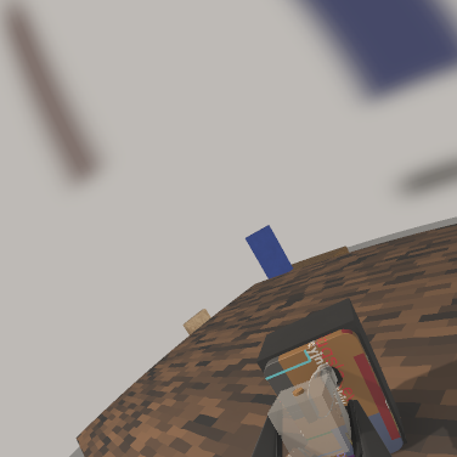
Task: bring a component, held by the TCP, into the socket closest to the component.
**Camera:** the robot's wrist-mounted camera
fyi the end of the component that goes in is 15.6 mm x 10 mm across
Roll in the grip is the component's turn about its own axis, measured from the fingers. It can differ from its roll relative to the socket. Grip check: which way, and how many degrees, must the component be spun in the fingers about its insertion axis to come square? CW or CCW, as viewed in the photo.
CW 25°

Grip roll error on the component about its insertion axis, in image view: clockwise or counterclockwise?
counterclockwise
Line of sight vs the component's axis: 23°

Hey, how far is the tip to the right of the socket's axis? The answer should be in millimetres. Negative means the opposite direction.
-2.8

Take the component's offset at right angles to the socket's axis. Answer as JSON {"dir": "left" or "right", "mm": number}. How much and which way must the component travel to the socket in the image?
{"dir": "right", "mm": 2.8}
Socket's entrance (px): (331, 378)
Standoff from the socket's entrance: 1.7 mm

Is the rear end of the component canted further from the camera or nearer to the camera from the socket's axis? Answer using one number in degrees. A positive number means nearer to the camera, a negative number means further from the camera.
10

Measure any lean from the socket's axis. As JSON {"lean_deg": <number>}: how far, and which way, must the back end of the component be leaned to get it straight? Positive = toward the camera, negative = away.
{"lean_deg": -10}

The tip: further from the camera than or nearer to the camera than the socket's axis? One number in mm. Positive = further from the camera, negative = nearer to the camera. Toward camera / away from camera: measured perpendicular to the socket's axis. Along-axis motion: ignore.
-4.0

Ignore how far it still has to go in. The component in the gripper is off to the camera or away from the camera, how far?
To the camera, 4.0 mm.
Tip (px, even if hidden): (327, 374)
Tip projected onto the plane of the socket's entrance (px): (327, 373)

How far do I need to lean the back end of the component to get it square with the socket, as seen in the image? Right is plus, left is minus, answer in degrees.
7°

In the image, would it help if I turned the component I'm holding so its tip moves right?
No
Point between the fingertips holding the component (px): (315, 407)
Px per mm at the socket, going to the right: 1.6
